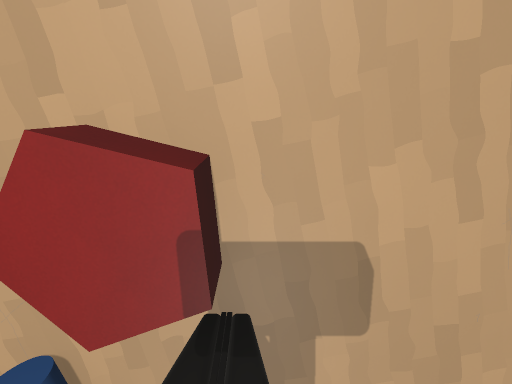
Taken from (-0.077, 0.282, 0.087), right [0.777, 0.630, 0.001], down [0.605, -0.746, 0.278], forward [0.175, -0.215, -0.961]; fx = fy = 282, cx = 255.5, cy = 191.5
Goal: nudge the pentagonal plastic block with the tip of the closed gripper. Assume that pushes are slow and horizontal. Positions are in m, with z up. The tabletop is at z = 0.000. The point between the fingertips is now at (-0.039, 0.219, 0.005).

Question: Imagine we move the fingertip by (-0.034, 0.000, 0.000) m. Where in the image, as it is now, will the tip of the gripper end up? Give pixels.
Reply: (145, 272)

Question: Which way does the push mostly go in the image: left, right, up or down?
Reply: left

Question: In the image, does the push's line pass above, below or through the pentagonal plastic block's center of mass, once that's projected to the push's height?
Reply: Below it

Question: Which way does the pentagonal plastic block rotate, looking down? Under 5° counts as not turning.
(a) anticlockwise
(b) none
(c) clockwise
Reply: c

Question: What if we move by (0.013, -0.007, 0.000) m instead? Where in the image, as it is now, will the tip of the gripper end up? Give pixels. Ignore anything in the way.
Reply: (244, 357)

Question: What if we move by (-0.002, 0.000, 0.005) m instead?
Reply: (220, 333)
